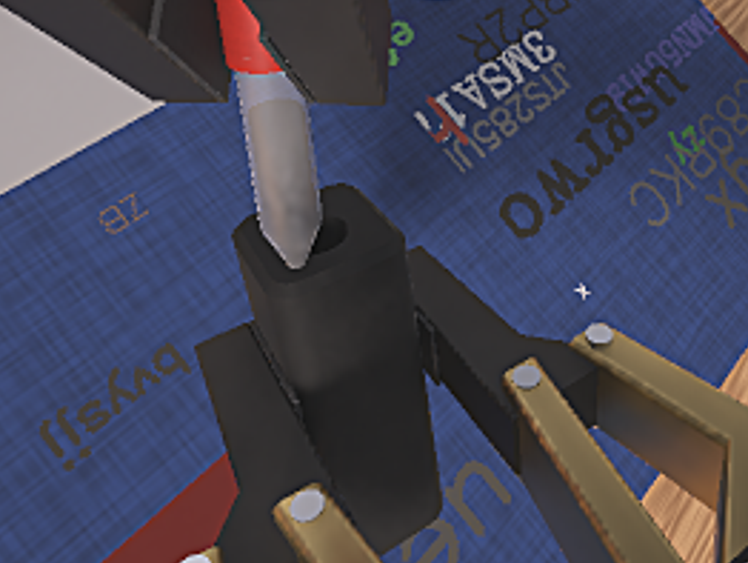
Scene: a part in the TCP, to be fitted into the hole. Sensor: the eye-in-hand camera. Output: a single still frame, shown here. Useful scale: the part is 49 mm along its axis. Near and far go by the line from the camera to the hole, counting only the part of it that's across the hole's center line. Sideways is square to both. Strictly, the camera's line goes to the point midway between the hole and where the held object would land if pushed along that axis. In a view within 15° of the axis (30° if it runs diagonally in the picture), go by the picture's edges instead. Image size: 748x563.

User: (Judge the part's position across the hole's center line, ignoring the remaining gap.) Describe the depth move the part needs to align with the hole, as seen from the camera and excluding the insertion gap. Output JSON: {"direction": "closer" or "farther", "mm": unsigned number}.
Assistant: {"direction": "farther", "mm": 8}
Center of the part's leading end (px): [297, 264]
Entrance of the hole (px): [315, 234]
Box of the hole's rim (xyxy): [282, 215, 348, 255]
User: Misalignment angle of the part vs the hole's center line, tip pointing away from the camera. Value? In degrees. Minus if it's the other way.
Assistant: 1
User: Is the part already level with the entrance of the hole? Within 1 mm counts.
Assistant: Yes
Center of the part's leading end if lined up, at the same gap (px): [314, 231]
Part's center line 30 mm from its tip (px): [273, 93]
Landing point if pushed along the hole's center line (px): [298, 267]
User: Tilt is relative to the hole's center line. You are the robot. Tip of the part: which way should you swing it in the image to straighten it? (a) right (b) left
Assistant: a
